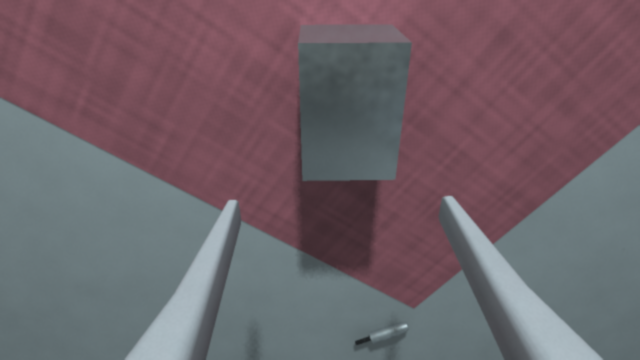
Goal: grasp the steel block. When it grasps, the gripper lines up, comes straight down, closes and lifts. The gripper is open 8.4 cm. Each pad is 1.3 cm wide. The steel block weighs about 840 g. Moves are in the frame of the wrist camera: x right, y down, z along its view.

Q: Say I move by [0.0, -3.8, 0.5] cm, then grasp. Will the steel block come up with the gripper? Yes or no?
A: Yes

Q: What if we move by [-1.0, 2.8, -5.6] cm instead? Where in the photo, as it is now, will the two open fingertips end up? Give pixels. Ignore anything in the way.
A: [157, 332] and [470, 325]

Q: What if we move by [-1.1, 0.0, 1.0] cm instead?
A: [219, 209] and [407, 205]
